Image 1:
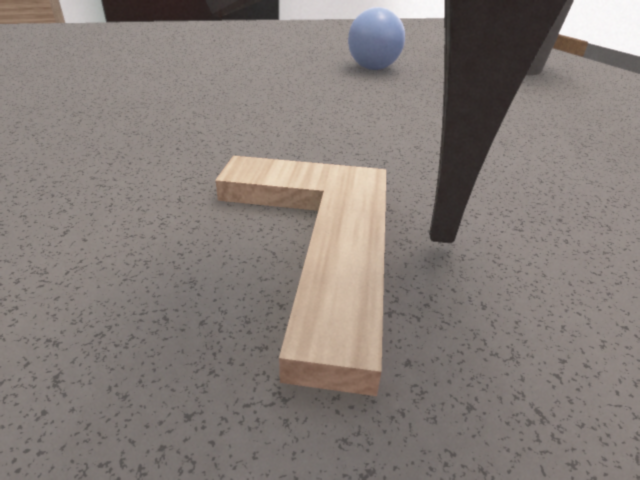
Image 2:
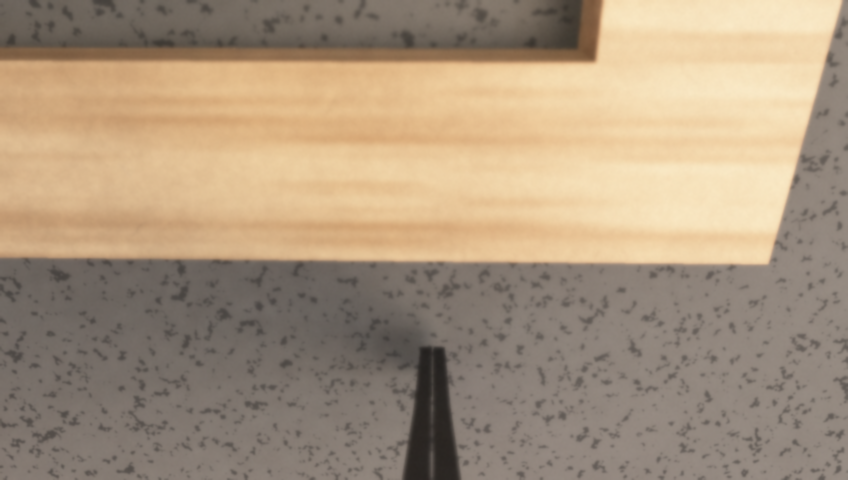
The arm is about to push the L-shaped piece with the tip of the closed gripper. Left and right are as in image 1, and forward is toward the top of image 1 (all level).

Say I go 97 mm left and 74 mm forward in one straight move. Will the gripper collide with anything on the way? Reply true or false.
true
